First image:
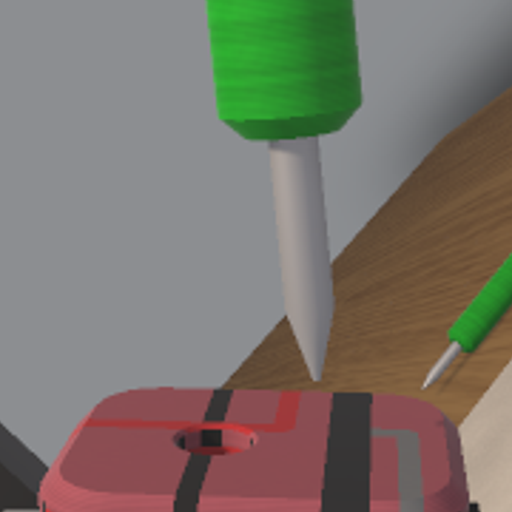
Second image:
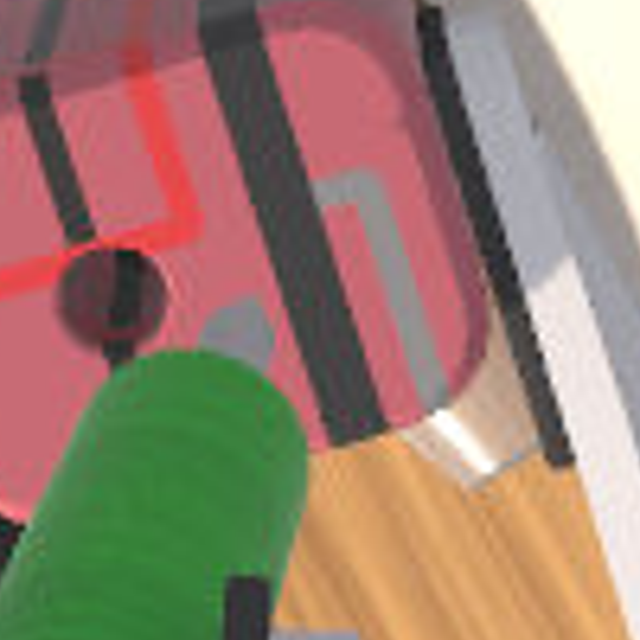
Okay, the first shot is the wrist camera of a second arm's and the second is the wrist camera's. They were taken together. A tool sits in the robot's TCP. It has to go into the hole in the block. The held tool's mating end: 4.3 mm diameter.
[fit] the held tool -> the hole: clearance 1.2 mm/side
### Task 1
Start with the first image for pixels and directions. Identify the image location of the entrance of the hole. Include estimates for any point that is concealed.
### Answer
(215, 438)

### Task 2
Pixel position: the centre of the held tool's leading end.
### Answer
(316, 380)

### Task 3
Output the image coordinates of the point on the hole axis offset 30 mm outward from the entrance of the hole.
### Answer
(218, 100)

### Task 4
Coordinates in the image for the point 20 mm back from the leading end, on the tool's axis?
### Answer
(294, 152)

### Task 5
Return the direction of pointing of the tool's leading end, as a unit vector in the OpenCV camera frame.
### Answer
[0.09, 0.99, 0.11]

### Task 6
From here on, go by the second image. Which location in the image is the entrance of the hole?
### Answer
(113, 299)

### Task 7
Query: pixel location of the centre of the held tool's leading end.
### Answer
(253, 300)

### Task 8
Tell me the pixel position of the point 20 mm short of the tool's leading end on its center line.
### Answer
(202, 434)

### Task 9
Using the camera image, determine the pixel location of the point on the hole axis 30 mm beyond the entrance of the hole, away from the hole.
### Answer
(77, 499)

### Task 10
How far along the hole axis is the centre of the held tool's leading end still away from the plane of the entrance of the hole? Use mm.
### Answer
5.8 mm

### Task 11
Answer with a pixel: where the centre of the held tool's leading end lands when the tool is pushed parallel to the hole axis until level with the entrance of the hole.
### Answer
(254, 267)

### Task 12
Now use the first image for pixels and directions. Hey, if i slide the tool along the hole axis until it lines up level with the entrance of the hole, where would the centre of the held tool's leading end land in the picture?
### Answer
(315, 444)

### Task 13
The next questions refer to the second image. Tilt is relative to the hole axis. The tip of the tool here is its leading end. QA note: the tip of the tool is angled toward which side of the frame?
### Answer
Right

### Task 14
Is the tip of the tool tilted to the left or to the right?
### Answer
The tip is tilted to the right.

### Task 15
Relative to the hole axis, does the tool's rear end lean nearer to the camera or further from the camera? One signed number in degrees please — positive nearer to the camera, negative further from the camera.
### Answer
-2

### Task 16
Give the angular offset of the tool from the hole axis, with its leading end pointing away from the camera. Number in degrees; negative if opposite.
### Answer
-2

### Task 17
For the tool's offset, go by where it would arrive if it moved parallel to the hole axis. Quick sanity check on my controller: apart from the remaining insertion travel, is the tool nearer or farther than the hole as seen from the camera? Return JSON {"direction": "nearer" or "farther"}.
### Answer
{"direction": "nearer"}

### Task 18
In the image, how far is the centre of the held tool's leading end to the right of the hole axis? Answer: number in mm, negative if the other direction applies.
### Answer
+8.4

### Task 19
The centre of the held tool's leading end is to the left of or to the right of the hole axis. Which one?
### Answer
Right

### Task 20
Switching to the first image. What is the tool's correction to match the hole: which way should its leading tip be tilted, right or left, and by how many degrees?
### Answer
Left, 7 degrees

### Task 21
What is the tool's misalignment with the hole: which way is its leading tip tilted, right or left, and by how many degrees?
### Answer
Right, 7 degrees
